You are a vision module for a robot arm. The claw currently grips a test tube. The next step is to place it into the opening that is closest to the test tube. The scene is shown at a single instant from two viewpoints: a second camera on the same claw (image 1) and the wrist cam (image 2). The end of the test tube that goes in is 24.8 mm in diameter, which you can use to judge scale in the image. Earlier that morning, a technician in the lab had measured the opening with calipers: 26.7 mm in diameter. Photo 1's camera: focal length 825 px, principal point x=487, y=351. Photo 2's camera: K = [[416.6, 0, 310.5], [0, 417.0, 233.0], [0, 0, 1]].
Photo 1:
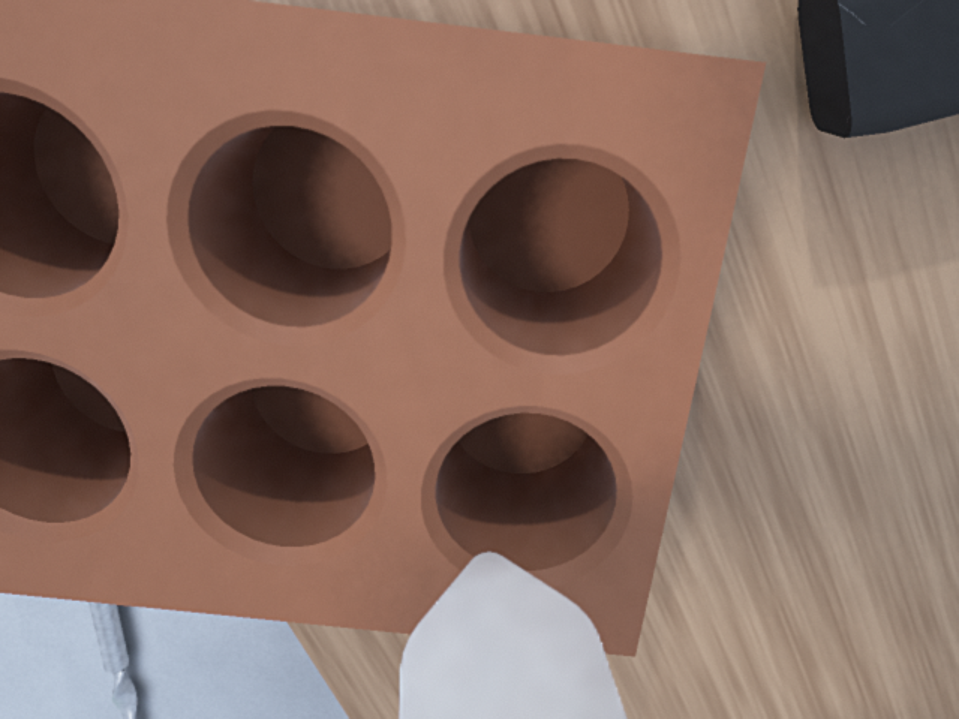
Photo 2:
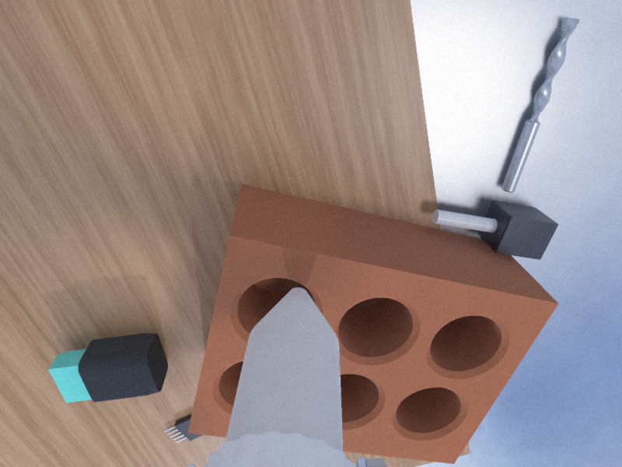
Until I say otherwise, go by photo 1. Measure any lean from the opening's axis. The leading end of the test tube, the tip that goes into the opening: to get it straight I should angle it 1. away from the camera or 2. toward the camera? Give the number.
2
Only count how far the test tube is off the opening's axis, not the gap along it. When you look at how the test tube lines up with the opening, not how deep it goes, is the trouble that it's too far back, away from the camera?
Yes
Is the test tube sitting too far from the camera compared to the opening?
Yes
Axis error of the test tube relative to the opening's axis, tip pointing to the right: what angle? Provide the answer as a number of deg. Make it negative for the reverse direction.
-5
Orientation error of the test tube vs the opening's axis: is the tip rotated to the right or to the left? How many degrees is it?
Left, 5 degrees
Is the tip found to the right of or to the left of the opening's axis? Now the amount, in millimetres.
Left, 6 mm
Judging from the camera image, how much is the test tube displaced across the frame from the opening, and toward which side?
6 mm toward the left
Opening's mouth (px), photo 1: x=526, y=502
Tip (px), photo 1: x=488, y=570
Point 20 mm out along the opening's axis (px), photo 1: x=531, y=588
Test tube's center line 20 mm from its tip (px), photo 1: x=501, y=659
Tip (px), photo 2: x=298, y=295
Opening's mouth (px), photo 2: x=277, y=314
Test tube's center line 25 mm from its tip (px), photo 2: x=292, y=354
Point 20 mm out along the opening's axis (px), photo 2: x=277, y=358
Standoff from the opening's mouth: 2 mm
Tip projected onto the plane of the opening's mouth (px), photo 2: x=297, y=291
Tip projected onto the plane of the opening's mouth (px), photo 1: x=488, y=561
